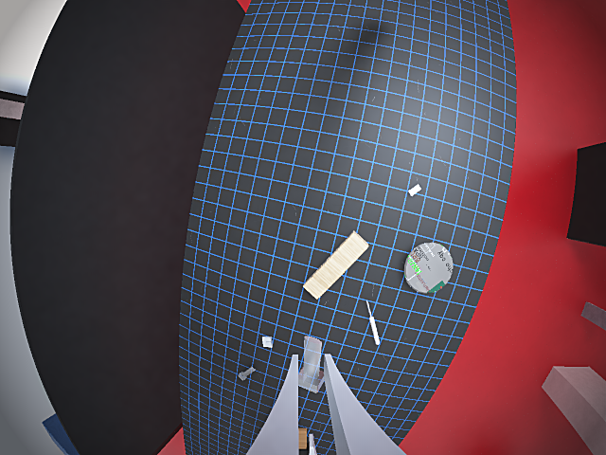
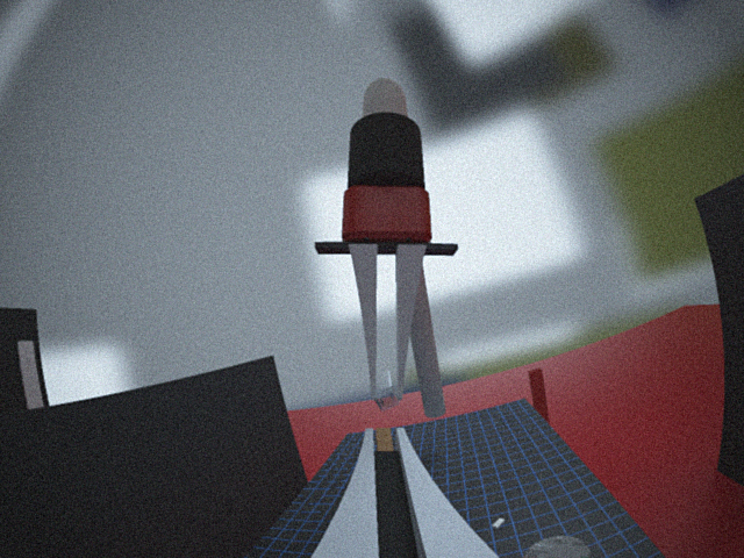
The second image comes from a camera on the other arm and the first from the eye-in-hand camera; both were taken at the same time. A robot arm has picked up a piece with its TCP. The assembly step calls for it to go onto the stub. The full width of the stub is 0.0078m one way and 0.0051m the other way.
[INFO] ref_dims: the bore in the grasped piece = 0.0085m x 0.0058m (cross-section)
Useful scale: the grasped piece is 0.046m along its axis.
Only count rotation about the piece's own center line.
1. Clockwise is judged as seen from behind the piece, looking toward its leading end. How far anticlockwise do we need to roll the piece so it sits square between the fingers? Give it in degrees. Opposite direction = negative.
28
